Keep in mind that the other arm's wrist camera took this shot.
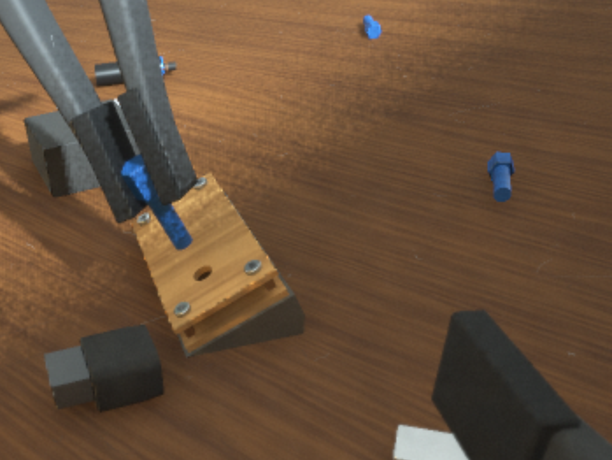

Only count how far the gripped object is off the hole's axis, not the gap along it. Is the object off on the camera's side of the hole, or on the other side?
the other side

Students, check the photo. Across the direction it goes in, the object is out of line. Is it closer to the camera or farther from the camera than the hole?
Farther

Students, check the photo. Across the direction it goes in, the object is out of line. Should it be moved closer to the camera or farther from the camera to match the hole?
Closer
